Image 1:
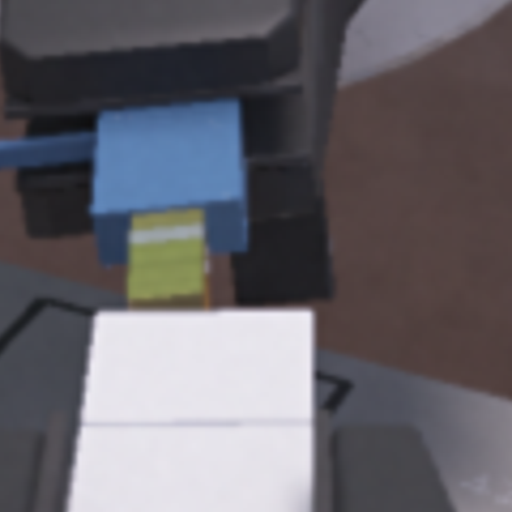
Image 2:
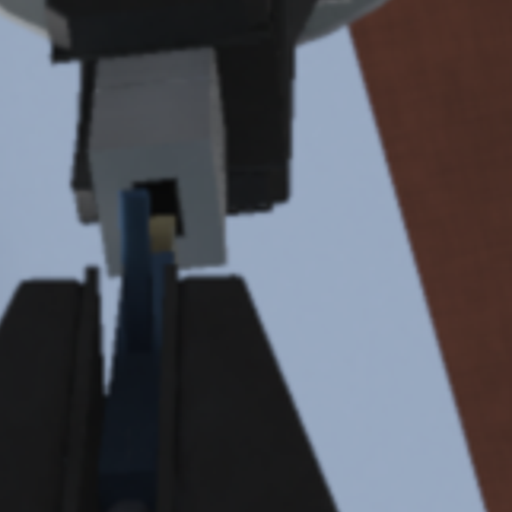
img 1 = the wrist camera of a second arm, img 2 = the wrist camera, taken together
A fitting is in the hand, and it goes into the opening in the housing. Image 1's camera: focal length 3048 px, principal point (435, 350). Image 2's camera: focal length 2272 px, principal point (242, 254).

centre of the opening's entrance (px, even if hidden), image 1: (206, 394)
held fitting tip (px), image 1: (168, 316)
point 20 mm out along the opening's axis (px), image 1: (217, 223)
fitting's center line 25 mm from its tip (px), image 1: (172, 121)
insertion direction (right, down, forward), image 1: [0.04, 0.44, -0.90]
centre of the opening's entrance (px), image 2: (158, 209)
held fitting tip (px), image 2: (157, 241)
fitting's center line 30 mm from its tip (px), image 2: (136, 476)
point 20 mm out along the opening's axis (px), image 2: (153, 349)
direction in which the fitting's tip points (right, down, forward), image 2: [0.00, -0.43, 0.90]
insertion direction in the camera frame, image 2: [-0.02, -0.45, 0.89]
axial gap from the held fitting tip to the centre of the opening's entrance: 9.5 mm
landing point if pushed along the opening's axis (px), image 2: (160, 180)
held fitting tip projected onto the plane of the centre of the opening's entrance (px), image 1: (160, 402)
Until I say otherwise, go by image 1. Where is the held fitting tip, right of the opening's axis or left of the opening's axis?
left
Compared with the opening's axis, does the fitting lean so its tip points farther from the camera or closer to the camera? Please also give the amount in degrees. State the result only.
farther, 1°
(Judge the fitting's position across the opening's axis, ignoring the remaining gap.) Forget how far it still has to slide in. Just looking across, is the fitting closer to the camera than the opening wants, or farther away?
farther away
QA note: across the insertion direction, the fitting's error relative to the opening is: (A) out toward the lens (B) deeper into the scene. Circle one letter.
B
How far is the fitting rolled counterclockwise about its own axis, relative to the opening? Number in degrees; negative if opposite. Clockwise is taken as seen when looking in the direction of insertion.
-5
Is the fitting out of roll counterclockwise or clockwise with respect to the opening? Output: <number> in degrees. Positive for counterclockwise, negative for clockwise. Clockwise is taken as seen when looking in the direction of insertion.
-5
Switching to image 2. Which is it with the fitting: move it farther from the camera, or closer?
Move it farther from the camera, 2.2 mm.
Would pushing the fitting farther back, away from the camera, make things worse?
No
